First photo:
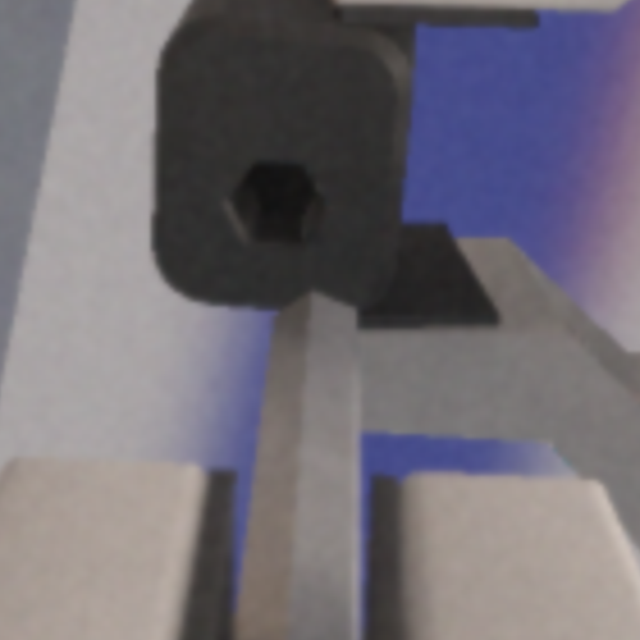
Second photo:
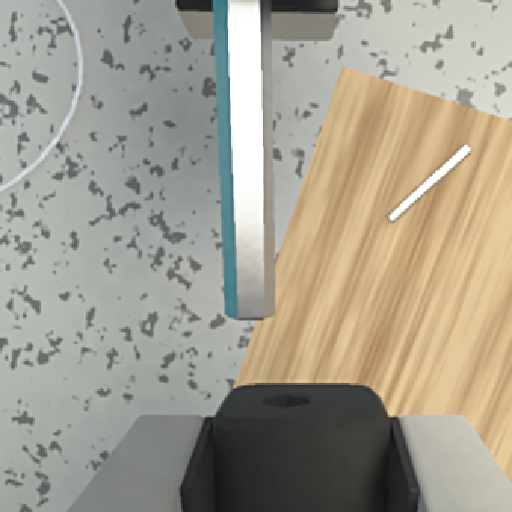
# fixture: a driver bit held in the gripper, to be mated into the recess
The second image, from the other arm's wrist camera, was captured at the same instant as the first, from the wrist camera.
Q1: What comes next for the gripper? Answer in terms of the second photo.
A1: Swing the driver bit's tail end 2° away from the viewer, pivoting on its tip. Twist it 20° anticlockwise, as seen from its tail end. Move the driver bit 4.5 mm to the right and 3.7 mm away from the viewer. Then guide it straight in.
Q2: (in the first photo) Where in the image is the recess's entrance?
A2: (276, 205)
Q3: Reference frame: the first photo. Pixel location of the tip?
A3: (316, 331)
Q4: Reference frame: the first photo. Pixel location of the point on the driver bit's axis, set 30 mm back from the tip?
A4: (300, 594)
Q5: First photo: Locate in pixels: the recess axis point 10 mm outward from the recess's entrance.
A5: (263, 258)
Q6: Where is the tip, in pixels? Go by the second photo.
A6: (250, 316)
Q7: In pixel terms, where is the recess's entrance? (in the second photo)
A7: (285, 399)
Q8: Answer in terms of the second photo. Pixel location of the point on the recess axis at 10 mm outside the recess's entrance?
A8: (284, 327)
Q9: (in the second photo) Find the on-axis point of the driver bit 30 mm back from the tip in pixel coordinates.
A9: (243, 57)
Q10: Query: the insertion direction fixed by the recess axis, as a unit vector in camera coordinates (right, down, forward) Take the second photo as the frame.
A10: [0.00, 0.99, 0.17]
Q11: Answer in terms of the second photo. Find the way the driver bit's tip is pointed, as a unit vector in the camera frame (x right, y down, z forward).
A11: [0.00, 0.98, 0.21]
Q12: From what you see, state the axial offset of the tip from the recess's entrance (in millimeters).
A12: 12.0 mm
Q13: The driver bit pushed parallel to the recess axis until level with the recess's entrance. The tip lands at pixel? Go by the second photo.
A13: (252, 408)
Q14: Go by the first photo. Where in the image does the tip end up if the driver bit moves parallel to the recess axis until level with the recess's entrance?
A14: (327, 261)
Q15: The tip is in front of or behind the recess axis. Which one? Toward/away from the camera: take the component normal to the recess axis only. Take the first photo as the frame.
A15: behind
